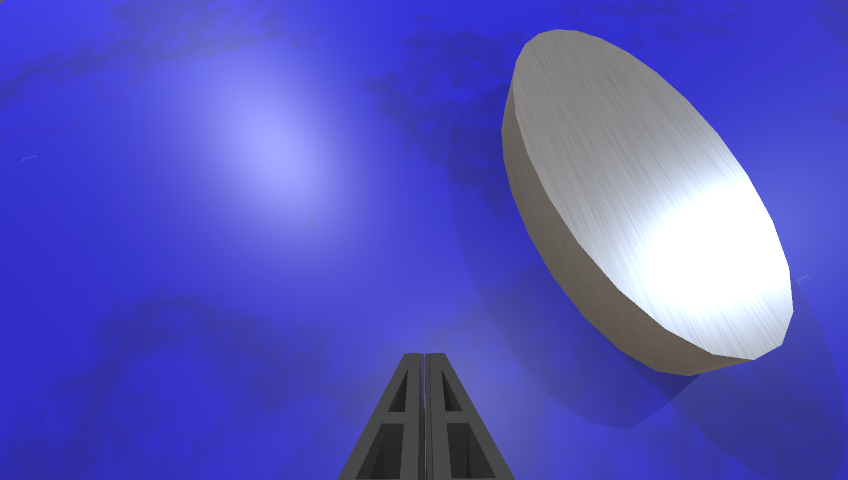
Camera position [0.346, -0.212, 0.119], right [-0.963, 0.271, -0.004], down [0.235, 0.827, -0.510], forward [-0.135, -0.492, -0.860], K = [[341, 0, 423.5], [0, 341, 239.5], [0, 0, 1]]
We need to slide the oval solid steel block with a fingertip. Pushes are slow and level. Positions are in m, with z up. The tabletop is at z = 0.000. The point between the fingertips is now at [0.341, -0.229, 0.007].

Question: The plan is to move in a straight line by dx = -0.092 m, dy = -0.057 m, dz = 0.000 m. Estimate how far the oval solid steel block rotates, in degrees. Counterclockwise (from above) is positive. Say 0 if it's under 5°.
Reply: 0

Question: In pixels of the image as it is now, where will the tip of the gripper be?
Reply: [595, 176]
